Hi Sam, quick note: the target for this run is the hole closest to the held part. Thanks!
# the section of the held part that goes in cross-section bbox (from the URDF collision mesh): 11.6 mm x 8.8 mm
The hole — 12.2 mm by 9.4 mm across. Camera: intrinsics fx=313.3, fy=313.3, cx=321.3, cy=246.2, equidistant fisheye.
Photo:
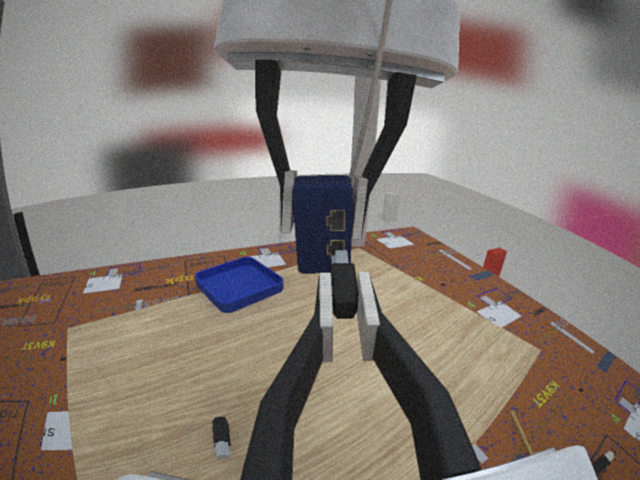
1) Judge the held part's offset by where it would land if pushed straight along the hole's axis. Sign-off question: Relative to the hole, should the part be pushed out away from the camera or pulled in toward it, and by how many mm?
In toward the camera, 3 mm
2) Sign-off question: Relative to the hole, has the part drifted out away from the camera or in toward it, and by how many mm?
Out away from the camera, 3 mm
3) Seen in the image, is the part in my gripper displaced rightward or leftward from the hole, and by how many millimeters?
Rightward, 2 mm
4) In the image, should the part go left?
Yes
